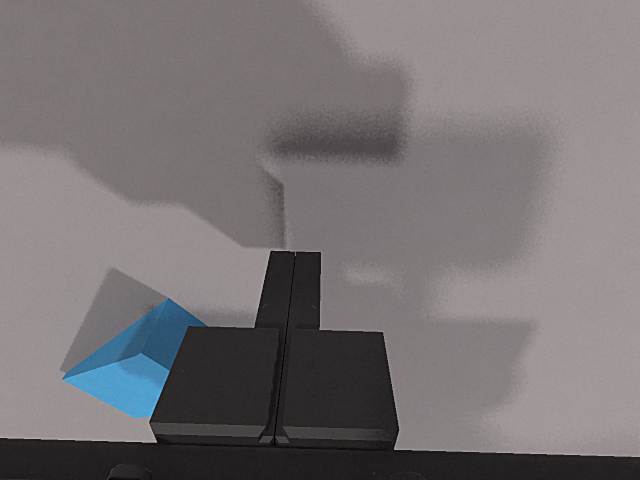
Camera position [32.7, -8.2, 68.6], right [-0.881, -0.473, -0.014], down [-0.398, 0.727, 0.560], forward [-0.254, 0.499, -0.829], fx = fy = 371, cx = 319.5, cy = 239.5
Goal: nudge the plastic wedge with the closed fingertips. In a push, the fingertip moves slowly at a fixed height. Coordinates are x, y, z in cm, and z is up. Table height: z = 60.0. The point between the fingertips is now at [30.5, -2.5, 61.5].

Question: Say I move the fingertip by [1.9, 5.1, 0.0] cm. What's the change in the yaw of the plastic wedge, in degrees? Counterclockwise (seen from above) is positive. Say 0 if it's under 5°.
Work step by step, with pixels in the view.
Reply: The push goes from [296, 282] to [167, 372].
In the view, it goes mostly left.
The center of mass is at [156, 371]. Projected to the push's height, it's at [147, 392].
The push's line passes through the center of mass.
Pushing left, through the center of mass, slides it with almost no turn.
Answer: 0

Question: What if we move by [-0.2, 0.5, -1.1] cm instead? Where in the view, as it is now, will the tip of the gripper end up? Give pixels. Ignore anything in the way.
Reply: [298, 271]

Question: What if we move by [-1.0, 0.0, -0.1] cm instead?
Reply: [332, 294]
